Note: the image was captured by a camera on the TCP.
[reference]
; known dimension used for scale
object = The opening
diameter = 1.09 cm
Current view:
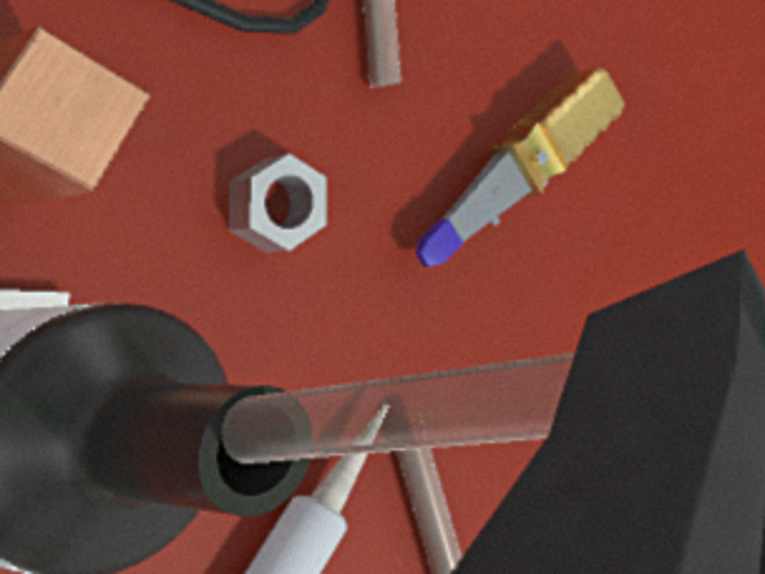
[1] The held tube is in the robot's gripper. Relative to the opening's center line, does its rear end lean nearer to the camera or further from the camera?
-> Further
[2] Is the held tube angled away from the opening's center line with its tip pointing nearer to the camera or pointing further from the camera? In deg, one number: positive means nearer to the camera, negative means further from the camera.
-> 2
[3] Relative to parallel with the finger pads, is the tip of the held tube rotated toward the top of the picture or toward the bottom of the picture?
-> Down
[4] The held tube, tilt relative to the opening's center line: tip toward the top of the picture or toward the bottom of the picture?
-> Down
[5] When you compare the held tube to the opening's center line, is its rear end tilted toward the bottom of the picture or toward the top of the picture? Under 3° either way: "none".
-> Up
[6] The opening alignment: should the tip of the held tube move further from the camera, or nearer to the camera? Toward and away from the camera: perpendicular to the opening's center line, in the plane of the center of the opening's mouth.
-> Further
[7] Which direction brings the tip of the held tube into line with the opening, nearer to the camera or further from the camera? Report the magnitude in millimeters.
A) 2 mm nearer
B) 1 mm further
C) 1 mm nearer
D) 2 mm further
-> D
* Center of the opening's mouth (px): x=257, y=449
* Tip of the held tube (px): x=250, y=429
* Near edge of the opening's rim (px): x=217, y=447
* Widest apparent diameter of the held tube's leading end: 67 px
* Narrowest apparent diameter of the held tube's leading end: 55 px
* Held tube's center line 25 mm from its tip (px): x=374, y=415
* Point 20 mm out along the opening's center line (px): x=347, y=457
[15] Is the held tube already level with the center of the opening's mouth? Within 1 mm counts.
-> Yes
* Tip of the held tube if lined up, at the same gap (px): x=259, y=450
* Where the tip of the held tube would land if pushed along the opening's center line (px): x=248, y=429
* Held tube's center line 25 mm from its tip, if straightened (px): x=364, y=437
